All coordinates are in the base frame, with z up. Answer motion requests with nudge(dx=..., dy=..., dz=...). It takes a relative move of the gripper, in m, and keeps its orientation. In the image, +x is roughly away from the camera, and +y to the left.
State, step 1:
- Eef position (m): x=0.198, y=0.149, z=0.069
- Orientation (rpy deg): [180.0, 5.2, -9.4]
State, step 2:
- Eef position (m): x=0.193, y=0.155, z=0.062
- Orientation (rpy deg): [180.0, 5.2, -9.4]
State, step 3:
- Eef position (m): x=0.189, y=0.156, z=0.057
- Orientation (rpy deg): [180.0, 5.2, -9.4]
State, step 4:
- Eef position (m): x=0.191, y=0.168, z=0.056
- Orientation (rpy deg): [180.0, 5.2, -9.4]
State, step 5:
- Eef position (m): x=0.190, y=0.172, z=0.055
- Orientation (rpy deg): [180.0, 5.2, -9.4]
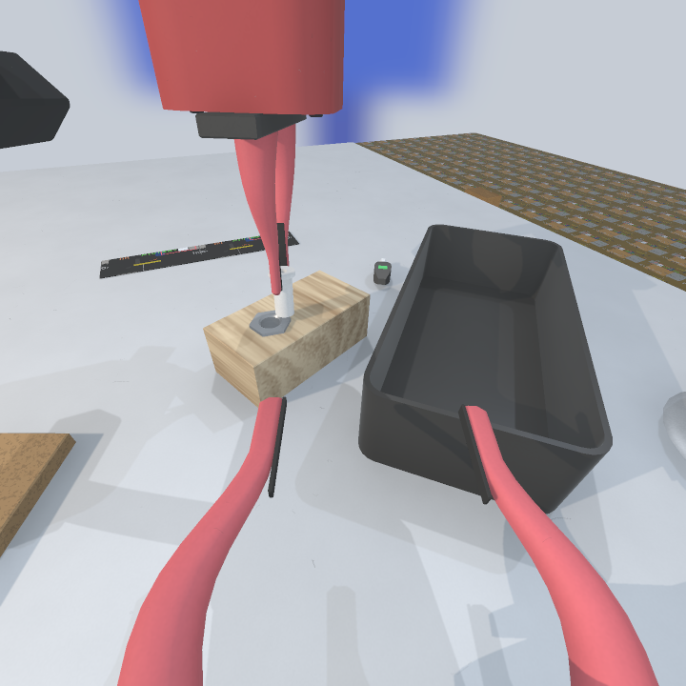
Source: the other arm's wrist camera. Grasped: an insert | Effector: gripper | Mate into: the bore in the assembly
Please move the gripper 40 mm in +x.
nudge(dx=0.040, dy=0.000, dz=0.000)
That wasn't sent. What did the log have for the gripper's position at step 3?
x=0.189, y=0.156, z=0.057
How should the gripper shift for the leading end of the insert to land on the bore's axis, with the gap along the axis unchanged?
nudge(dx=-0.004, dy=0.008, dz=0.000)
